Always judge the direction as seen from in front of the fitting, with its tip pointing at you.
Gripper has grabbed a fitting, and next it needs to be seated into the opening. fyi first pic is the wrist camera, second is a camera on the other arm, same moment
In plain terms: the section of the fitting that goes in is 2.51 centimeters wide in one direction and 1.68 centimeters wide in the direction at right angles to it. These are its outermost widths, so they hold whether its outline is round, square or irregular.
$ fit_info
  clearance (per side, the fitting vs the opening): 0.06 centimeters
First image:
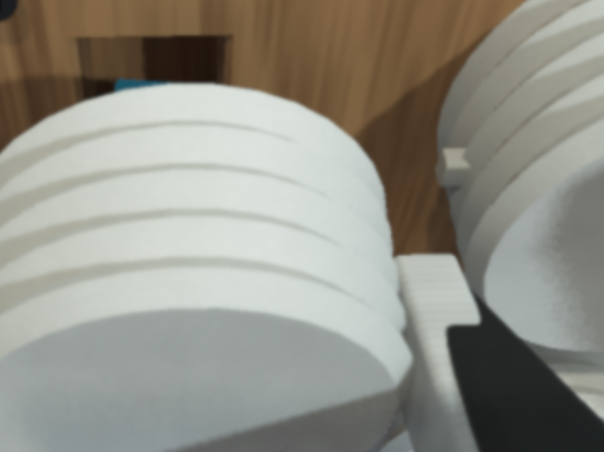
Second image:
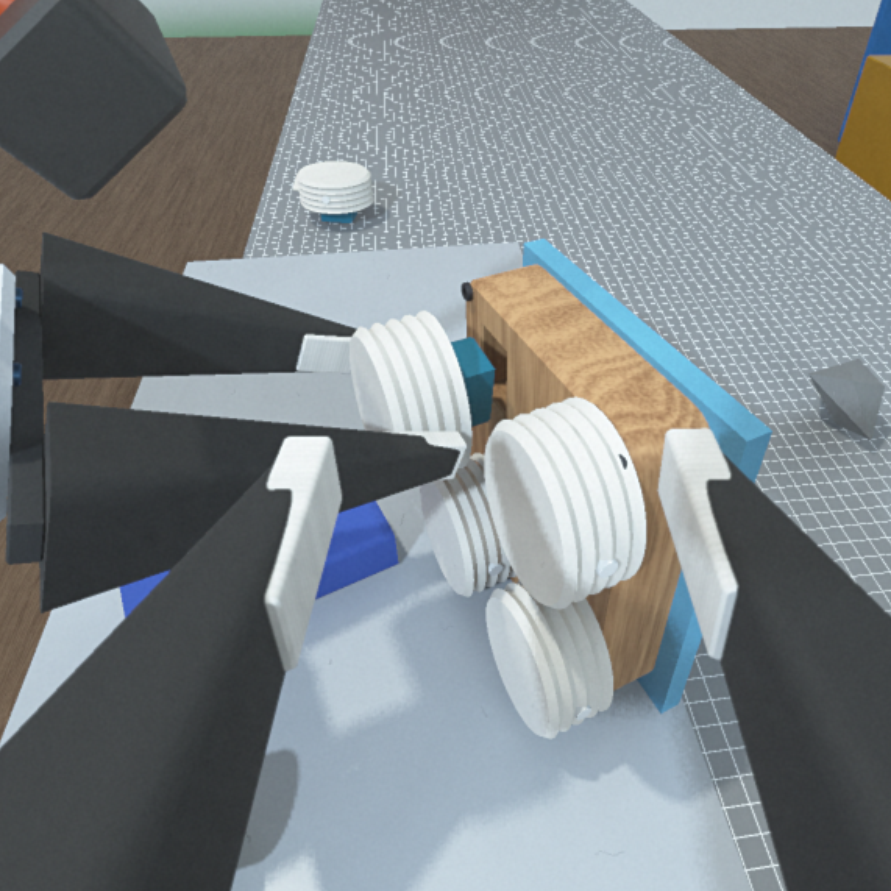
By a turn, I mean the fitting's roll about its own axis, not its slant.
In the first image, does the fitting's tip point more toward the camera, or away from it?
Away
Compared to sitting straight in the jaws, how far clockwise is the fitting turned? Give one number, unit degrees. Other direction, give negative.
-8.1
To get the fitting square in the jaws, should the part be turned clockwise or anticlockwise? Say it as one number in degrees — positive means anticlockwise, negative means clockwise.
-8.1
